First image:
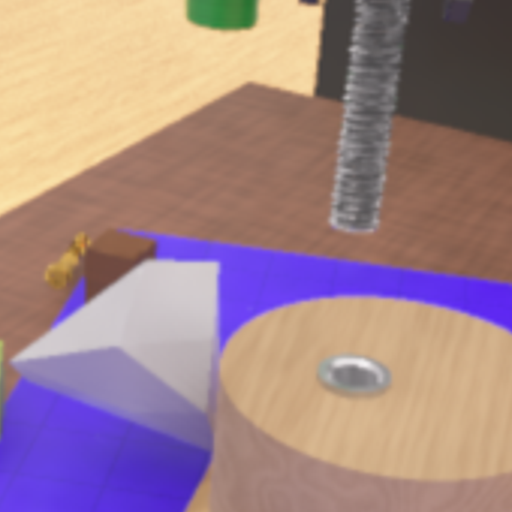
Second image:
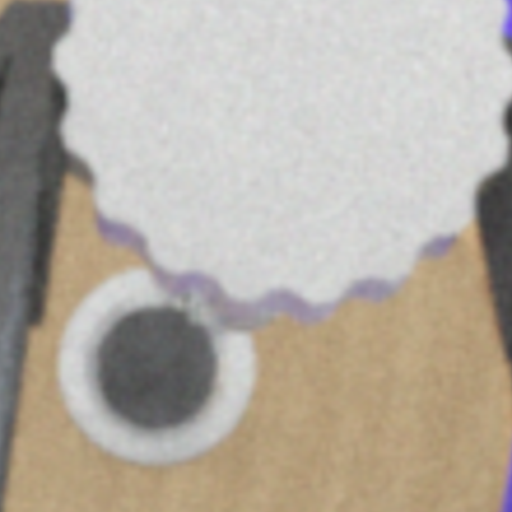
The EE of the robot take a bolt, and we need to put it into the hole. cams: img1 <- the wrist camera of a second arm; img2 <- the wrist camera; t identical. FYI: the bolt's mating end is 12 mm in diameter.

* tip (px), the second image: x=232, y=267

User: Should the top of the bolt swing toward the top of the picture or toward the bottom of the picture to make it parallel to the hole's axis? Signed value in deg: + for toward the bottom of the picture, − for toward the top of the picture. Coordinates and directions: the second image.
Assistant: -5

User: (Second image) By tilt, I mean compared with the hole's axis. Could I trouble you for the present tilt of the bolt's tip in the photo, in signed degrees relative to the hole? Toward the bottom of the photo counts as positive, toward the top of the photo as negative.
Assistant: -5°
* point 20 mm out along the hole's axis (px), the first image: x=365, y=302
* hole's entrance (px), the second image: x=157, y=363
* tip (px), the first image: x=353, y=225
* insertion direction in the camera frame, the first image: [-0.09, 0.80, 0.59]
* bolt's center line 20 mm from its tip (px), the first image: x=364, y=141
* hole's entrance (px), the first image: x=354, y=372
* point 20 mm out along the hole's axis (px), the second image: x=163, y=312
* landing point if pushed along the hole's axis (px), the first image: x=334, y=369
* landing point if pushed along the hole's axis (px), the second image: x=210, y=373
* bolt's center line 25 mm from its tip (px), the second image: x=248, y=210

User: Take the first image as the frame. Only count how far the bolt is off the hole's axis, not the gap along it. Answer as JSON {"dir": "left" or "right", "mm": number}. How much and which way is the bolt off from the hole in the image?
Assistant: {"dir": "left", "mm": 5.4}

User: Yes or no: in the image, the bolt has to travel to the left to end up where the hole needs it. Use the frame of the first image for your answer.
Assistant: No
